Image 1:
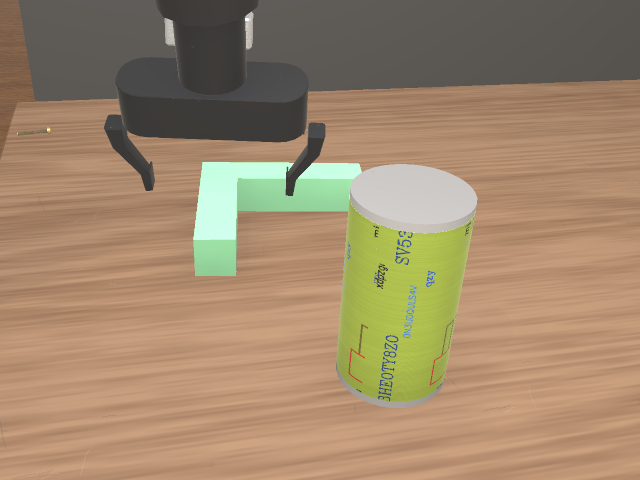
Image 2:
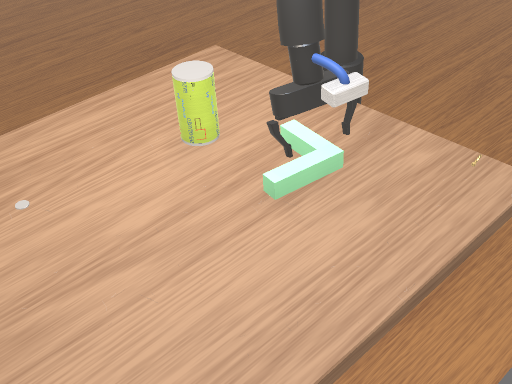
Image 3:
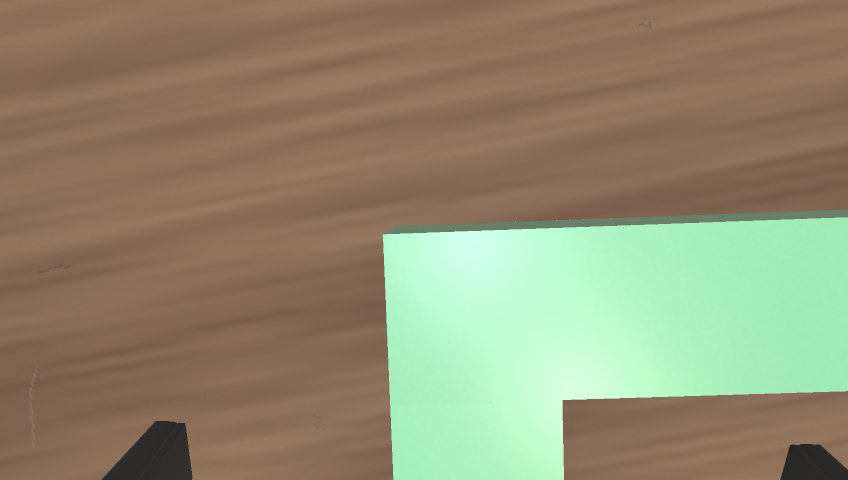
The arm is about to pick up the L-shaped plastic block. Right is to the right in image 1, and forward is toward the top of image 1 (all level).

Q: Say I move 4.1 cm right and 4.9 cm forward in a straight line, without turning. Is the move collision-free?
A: No.
